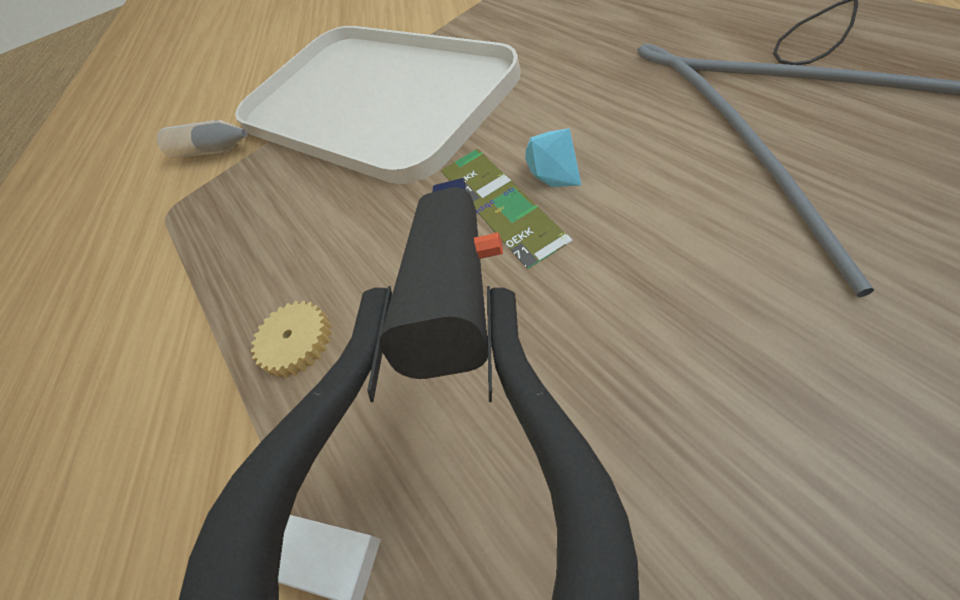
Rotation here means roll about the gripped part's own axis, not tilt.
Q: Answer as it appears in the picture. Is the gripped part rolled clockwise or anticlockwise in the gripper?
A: Anticlockwise
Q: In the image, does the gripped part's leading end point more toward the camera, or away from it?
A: Away
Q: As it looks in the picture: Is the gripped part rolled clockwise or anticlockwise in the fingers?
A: Anticlockwise
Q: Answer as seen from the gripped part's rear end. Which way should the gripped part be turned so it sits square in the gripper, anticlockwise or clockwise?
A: Clockwise
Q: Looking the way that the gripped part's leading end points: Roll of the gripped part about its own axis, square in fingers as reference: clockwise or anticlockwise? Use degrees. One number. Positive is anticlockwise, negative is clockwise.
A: 15
